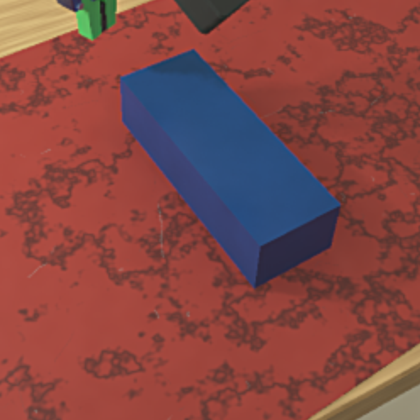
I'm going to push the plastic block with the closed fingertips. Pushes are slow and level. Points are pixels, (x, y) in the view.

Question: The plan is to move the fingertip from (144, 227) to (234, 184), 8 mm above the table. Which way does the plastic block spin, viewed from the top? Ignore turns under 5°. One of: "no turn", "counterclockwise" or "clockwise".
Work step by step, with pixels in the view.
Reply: In the view, it goes mostly right.
The center of mass is at (221, 159). Projected to the push's height, it's at (220, 173).
The push's line passes below the center of mass.
Pushing right, below the center of mass, turns it counterclockwise.
Answer: counterclockwise
